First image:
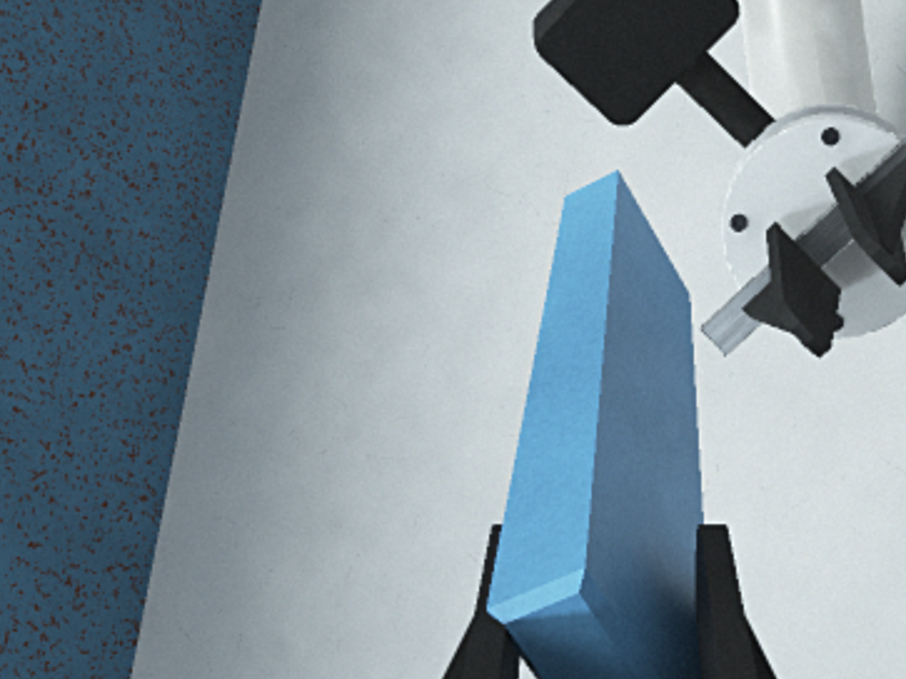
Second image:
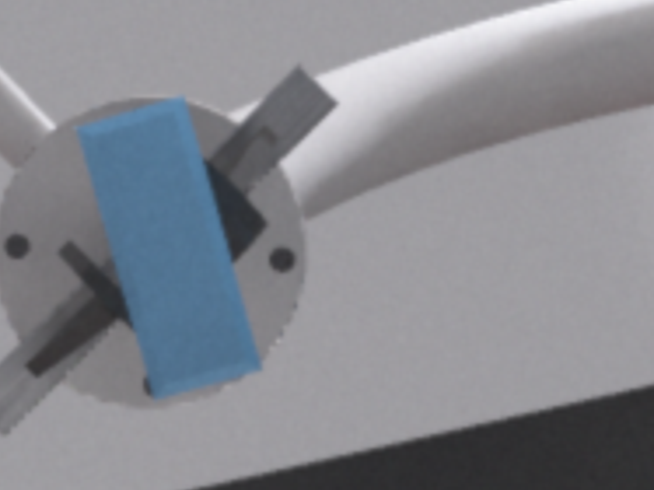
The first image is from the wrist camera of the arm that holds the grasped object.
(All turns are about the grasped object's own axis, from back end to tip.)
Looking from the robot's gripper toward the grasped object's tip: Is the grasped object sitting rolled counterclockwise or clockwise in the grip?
Counterclockwise
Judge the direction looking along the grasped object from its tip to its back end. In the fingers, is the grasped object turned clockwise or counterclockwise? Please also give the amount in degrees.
Clockwise, 29°
